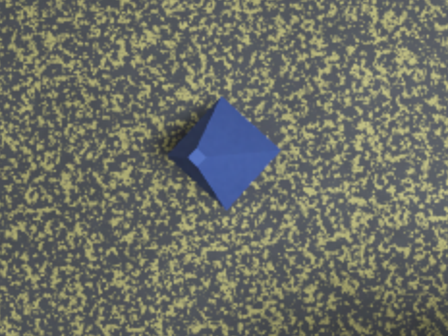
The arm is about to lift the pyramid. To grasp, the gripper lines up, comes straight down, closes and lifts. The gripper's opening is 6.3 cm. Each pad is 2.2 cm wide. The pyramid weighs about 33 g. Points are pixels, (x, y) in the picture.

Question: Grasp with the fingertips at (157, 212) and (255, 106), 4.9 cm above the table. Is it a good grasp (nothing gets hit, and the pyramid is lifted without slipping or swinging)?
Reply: Yes
